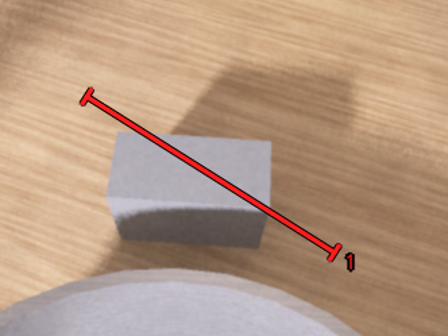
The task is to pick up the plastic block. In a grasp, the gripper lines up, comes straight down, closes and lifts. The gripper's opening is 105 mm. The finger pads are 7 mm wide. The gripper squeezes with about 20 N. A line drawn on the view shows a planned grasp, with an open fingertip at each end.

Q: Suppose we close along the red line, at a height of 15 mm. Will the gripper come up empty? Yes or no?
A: Yes
